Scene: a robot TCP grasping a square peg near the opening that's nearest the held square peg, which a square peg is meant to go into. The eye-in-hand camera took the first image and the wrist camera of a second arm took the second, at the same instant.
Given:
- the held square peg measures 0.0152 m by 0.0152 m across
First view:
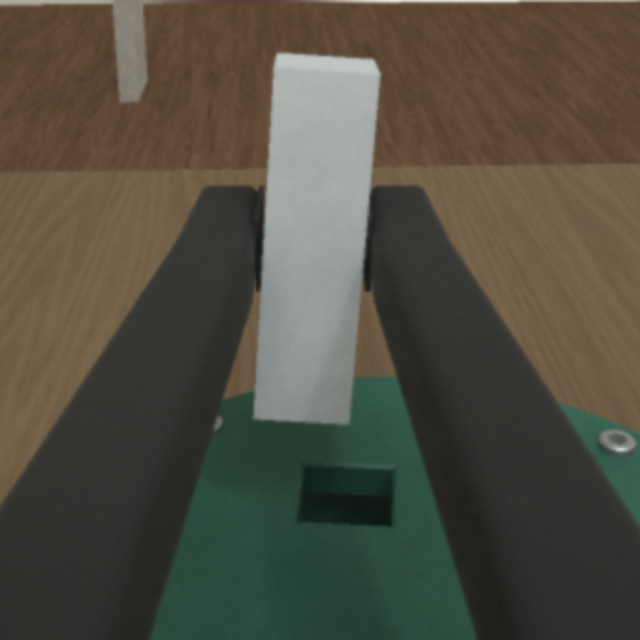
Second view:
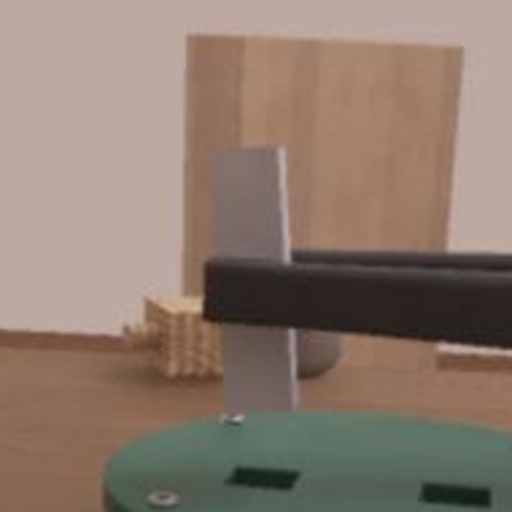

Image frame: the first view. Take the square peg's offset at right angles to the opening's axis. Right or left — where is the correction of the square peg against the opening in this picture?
Right

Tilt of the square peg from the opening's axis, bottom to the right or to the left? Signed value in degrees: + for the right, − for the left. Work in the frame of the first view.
-4

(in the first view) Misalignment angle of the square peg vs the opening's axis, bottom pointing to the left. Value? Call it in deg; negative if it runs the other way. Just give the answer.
4

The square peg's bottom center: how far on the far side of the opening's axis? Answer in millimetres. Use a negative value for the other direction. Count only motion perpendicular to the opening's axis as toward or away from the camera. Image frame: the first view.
-0.3

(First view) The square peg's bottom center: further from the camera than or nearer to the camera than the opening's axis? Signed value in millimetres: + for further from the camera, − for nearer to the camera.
-0.3

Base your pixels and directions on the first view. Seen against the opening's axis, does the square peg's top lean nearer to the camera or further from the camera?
further

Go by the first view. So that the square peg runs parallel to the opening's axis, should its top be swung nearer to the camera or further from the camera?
nearer
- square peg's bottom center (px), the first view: [301, 400]
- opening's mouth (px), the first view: [346, 492]
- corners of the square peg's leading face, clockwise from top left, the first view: [257, 377], [345, 383], [349, 424], [253, 418]
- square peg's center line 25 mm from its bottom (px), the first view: [312, 257]
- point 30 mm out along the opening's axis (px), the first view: [348, 339]
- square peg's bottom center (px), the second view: [262, 407]
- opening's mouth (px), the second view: [261, 477]
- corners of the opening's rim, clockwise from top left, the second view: [235, 465], [299, 471], [289, 490], [222, 484]
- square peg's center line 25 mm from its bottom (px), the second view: [255, 295]
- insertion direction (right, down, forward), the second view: [-0.05, 0.94, 0.33]
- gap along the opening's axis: 18.7 mm
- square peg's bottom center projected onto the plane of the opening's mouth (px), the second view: [259, 486]
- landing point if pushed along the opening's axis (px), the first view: [302, 493]

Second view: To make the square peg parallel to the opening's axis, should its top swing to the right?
yes

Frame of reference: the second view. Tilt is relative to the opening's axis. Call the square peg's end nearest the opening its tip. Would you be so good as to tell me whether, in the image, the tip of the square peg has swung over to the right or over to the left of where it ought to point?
It has swung 6° over to the right.
